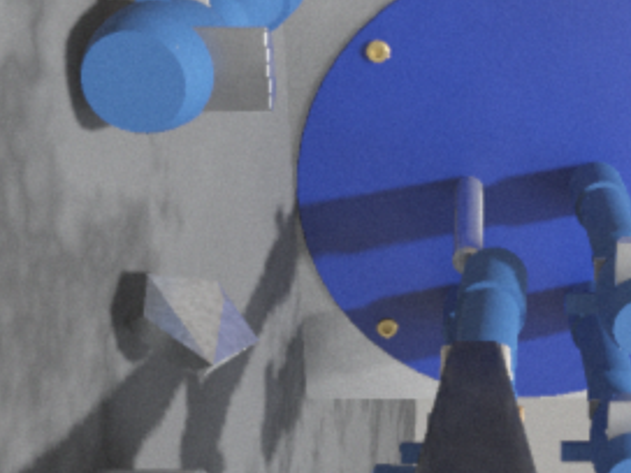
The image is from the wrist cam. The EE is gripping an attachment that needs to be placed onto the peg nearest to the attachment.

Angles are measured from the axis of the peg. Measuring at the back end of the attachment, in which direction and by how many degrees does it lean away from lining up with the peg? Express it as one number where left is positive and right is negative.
+4°

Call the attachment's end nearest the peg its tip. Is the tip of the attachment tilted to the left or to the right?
The tip is tilted to the right.

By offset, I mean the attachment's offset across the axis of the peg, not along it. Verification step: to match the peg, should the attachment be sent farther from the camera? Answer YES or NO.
NO

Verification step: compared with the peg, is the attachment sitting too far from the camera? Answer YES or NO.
YES

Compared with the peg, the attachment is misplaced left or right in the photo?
Right

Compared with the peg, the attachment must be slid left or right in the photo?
Left
